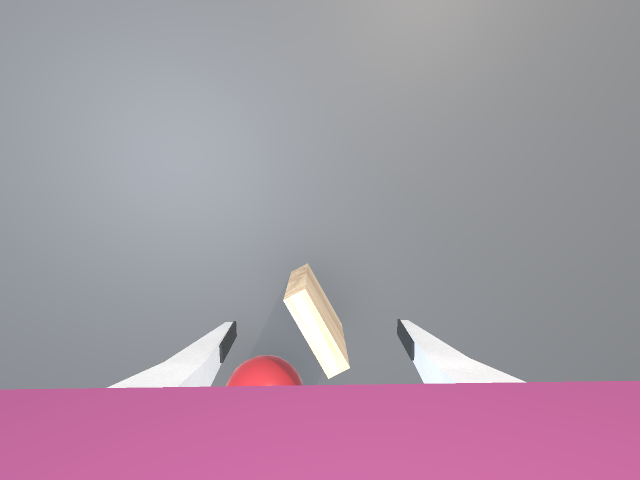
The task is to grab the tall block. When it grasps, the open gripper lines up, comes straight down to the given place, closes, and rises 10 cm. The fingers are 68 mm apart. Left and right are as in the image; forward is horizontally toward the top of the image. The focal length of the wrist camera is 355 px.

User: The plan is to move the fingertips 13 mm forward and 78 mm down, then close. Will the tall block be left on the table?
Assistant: Yes.

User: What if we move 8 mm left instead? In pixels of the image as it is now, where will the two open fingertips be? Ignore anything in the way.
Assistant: (216, 328) and (377, 326)

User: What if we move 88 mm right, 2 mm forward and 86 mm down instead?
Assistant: (397, 274) and (498, 272)

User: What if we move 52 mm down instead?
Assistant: (256, 291) and (376, 290)

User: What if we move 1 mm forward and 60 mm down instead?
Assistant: (259, 286) and (374, 285)
